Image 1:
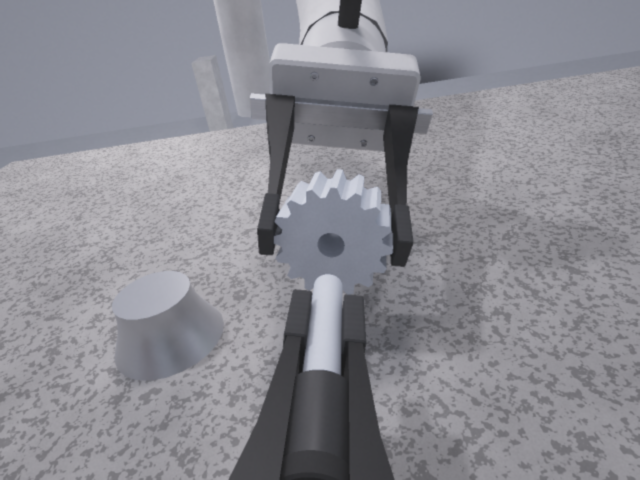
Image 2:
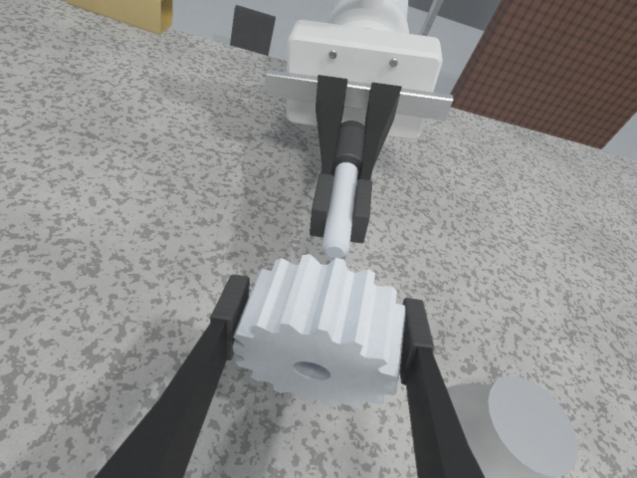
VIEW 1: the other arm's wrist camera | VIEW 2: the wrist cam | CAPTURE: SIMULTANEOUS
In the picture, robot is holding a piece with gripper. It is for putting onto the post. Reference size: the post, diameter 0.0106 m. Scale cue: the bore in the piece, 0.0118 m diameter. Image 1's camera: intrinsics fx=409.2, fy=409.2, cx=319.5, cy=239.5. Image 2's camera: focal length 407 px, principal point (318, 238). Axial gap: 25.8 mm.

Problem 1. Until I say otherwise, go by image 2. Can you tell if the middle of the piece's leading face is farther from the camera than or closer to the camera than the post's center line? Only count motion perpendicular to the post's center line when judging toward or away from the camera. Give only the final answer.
closer
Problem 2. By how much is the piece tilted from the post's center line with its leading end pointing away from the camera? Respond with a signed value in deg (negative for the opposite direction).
0
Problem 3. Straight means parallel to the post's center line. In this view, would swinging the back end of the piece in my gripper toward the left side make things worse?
Yes
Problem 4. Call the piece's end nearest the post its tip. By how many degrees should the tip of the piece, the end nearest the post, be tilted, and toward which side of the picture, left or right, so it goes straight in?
5° to the left
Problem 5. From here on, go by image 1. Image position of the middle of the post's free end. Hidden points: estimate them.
(328, 283)
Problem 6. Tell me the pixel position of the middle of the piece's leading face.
(331, 245)
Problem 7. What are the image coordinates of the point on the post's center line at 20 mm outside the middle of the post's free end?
(330, 257)
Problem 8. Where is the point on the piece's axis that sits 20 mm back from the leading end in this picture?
(336, 225)
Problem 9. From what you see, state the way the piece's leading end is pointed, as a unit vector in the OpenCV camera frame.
[-0.14, 0.45, -0.88]
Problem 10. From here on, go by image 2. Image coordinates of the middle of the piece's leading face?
(327, 305)
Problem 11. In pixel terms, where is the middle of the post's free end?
(334, 252)
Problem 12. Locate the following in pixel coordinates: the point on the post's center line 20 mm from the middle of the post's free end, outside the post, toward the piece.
(328, 295)
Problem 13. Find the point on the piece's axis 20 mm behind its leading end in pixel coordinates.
(314, 359)
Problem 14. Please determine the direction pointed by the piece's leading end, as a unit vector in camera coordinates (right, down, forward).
[0.22, -0.72, 0.66]
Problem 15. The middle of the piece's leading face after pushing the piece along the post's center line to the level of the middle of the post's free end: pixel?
(336, 248)
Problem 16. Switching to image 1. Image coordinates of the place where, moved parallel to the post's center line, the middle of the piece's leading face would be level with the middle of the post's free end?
(328, 277)
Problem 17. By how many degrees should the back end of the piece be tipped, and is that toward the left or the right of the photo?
5°, toward the left.
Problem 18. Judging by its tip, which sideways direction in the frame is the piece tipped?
Left
